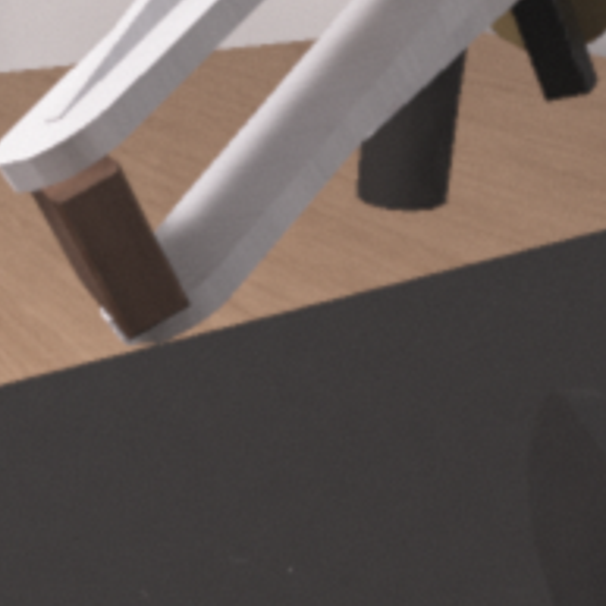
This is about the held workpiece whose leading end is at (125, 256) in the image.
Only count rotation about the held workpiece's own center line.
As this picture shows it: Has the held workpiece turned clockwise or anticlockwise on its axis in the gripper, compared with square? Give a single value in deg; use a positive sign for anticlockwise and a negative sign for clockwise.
-6
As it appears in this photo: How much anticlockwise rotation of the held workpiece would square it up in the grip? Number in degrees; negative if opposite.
6
